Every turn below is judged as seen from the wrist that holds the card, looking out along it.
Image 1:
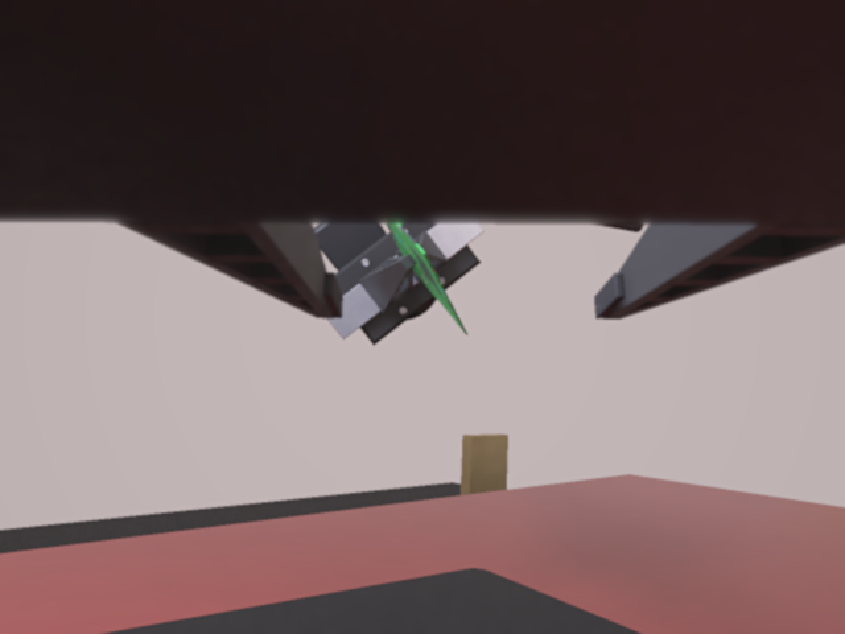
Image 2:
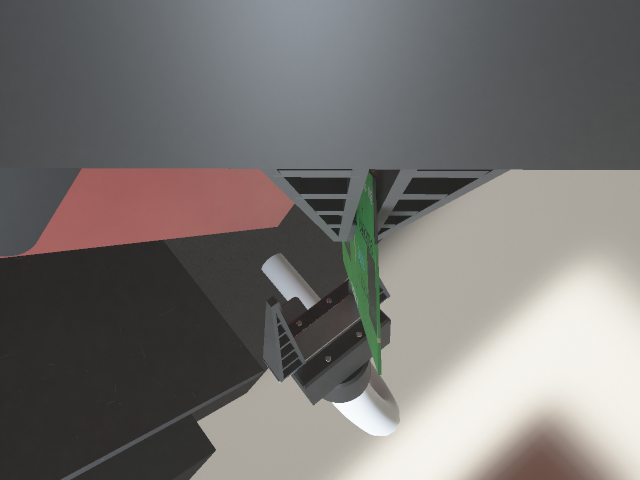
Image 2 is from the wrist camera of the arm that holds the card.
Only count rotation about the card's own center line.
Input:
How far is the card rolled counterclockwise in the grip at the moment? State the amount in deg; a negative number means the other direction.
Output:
4

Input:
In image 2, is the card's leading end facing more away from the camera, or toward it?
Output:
Away
